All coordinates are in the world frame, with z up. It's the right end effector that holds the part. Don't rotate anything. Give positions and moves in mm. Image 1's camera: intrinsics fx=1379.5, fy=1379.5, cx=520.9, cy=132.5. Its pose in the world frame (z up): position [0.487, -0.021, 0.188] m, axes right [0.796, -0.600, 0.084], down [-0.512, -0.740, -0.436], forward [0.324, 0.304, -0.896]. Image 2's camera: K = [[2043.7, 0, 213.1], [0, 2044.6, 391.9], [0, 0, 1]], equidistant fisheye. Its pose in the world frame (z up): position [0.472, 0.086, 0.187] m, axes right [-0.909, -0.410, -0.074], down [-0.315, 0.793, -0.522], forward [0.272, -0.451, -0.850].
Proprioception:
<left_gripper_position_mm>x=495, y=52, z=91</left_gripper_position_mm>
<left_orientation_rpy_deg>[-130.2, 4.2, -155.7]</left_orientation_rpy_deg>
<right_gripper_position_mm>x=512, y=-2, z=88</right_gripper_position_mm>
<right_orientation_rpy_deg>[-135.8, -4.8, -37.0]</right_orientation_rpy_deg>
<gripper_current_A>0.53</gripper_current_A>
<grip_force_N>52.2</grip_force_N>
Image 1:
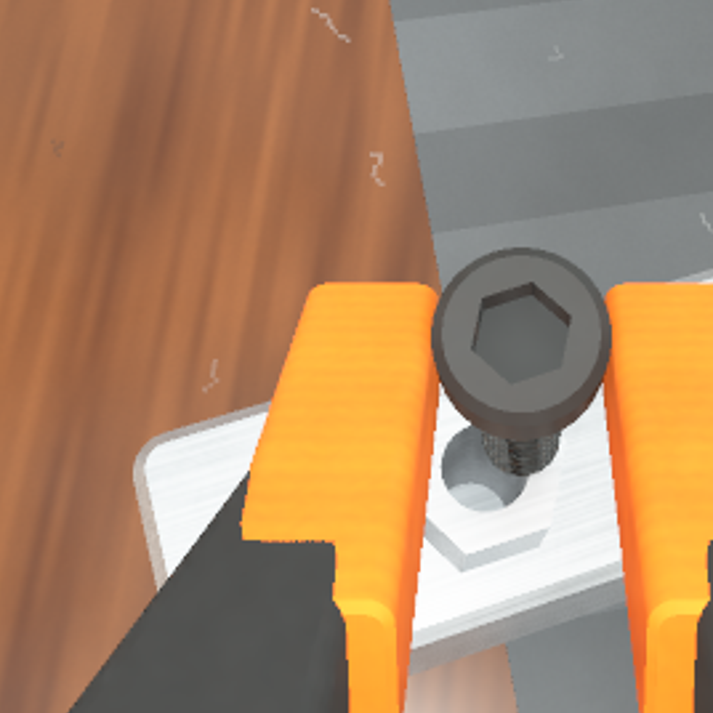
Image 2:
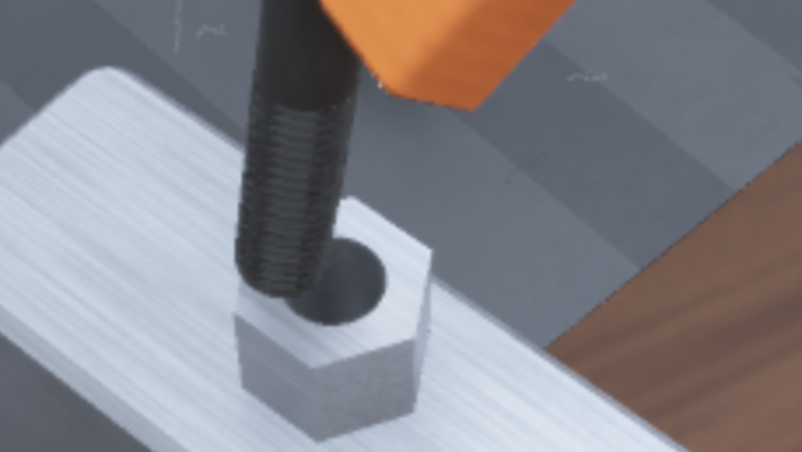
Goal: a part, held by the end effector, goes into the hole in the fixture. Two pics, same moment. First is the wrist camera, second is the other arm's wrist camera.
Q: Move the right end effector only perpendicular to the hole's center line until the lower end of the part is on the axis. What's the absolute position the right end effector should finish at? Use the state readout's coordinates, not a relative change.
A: x=507, y=-2, z=88
